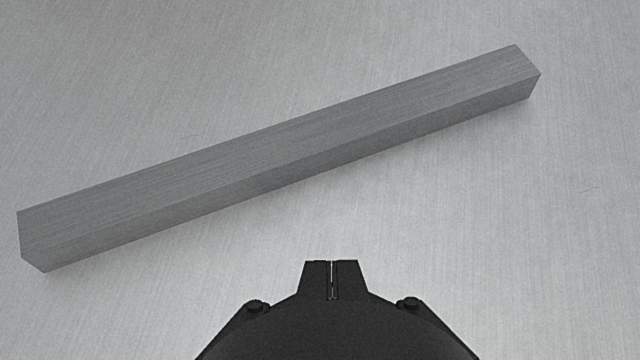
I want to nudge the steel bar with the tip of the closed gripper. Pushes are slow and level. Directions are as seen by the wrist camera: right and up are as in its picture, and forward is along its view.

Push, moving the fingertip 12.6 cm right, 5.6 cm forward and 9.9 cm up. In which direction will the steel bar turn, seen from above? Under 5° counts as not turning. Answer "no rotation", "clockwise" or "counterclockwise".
no rotation

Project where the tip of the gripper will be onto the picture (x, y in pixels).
[608, 28]

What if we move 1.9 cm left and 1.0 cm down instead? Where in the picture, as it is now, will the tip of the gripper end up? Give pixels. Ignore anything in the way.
[274, 303]
